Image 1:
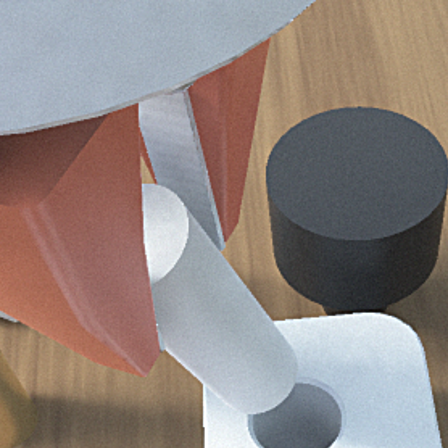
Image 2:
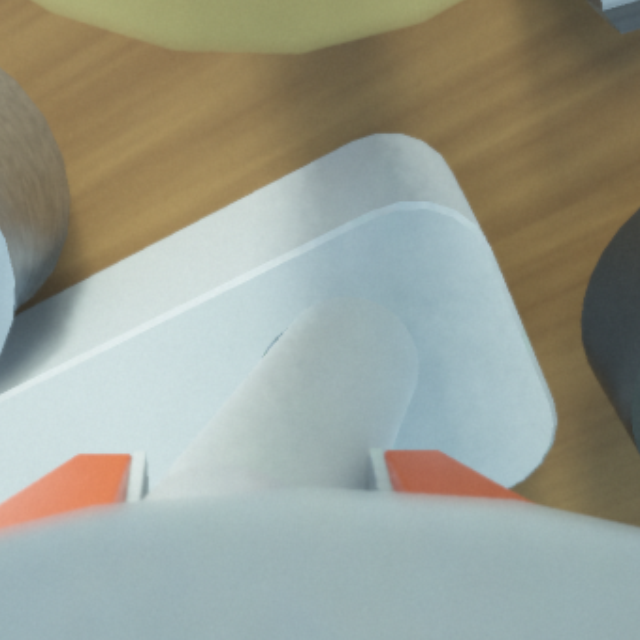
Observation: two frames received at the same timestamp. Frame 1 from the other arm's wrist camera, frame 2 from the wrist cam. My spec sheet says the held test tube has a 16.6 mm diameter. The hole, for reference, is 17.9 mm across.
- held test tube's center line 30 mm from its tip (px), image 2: x=290, y=461
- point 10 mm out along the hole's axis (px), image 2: x=337, y=422
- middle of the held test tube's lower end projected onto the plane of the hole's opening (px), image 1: x=262, y=401
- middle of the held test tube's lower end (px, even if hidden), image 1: x=258, y=374
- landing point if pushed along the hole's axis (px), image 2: x=343, y=327
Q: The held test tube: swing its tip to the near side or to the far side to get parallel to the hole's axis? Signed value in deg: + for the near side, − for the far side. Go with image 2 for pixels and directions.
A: +12
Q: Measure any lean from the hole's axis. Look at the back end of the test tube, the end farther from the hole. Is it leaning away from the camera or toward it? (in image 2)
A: Toward it
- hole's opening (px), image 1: x=296, y=418
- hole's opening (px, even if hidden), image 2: x=332, y=382
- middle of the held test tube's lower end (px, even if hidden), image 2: x=349, y=362
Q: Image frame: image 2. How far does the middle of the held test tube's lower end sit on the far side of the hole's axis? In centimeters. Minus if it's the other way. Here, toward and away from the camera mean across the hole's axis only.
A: -0.77
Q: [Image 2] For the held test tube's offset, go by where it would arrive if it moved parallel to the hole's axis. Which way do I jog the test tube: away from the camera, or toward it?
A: away
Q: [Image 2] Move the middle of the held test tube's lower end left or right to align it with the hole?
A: left
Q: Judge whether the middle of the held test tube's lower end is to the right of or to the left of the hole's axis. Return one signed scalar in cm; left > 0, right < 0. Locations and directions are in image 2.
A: -0.26
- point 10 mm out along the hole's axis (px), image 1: x=294, y=390
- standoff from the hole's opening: 0.96 cm
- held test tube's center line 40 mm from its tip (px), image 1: x=164, y=272
